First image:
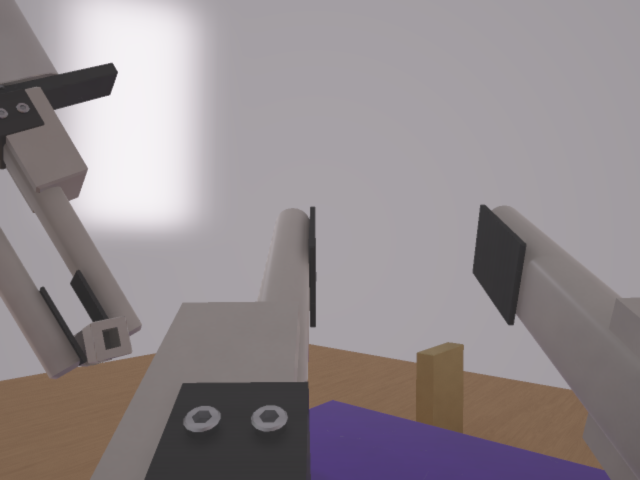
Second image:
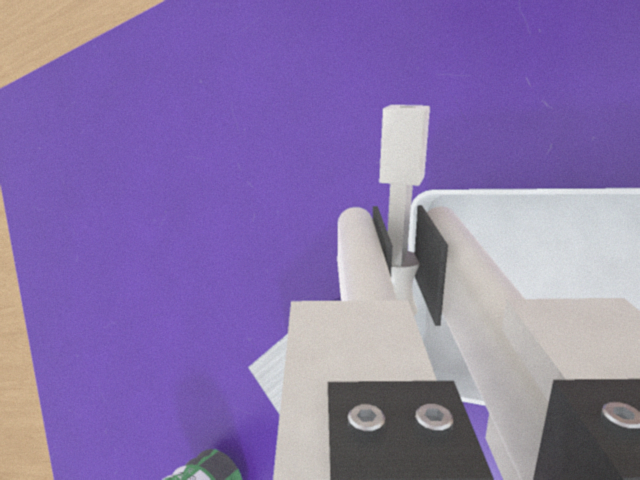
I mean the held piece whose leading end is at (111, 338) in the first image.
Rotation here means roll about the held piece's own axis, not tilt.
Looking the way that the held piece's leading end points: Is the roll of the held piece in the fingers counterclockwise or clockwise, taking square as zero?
counterclockwise

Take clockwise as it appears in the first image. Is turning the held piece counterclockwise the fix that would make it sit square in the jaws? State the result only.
yes
